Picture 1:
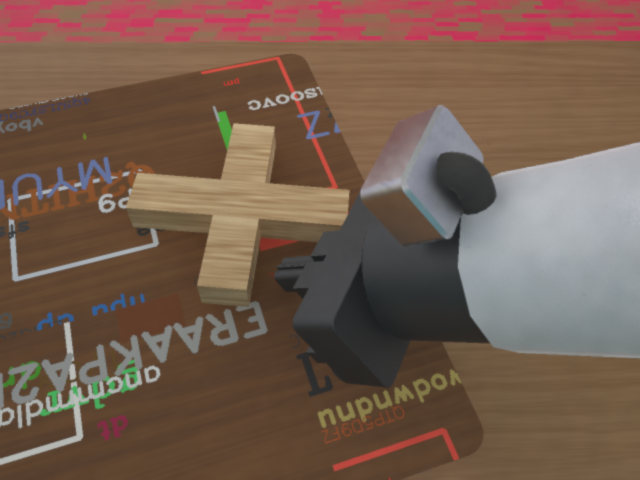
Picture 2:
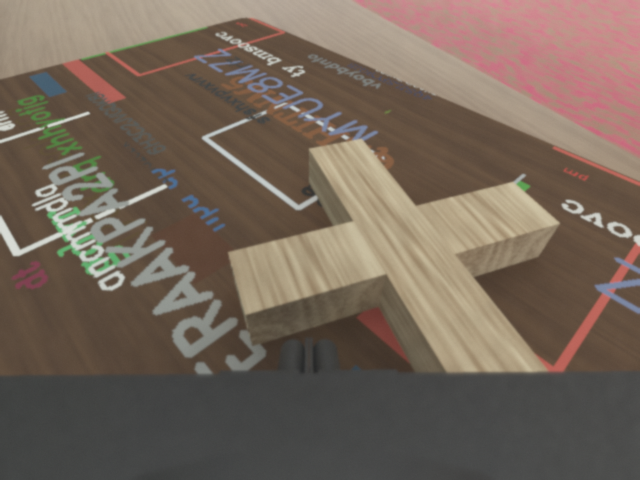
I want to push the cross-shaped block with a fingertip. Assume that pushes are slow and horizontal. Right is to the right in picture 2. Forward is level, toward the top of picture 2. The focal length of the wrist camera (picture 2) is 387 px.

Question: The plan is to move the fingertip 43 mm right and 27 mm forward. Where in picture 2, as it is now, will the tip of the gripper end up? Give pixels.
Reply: (438, 288)

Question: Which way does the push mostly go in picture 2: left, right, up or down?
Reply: right

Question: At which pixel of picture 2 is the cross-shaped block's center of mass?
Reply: (397, 254)

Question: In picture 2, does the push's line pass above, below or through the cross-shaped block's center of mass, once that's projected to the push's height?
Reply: Below it

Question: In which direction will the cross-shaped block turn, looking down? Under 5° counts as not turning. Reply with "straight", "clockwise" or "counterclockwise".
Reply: counterclockwise
